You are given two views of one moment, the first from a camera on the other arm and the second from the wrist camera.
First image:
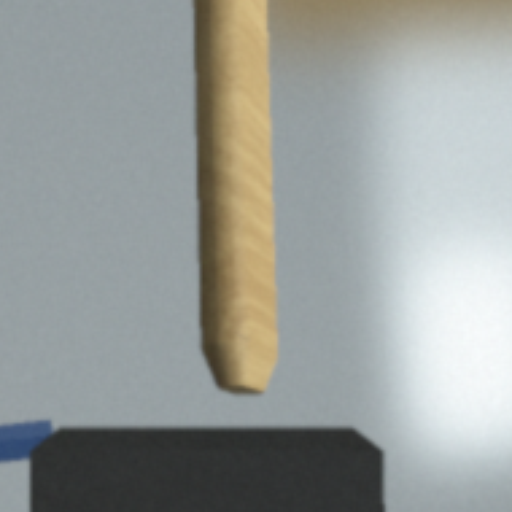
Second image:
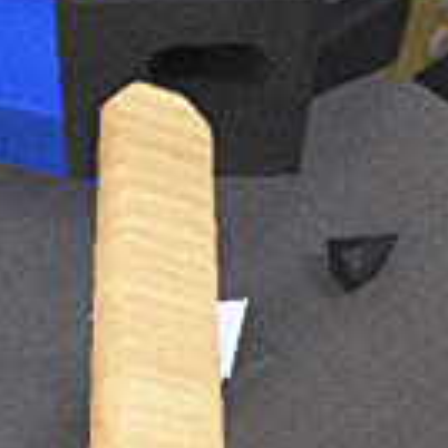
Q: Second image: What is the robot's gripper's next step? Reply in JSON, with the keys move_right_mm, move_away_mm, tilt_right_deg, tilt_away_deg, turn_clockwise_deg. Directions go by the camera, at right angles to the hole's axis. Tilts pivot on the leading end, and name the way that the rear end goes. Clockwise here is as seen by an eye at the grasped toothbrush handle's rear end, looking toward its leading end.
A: {"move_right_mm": 5.9, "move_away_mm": 0.7, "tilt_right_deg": 1, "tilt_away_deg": -1, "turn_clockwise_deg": -24}
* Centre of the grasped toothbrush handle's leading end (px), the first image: (241, 390)
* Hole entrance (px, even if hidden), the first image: (242, 436)
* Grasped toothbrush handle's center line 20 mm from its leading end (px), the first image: (236, 208)
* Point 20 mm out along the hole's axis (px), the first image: (240, 238)
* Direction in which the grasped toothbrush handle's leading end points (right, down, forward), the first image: [0.02, 0.99, -0.13]
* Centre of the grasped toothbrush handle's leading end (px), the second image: (156, 100)
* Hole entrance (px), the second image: (208, 69)
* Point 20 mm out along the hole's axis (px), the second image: (216, 197)
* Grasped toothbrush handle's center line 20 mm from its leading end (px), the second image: (156, 237)
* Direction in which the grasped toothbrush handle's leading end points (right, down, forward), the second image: [0.02, -0.86, 0.52]
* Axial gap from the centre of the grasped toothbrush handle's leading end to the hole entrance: 5 mm
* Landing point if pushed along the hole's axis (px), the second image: (155, 69)
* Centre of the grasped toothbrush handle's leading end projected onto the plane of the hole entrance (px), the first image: (241, 440)
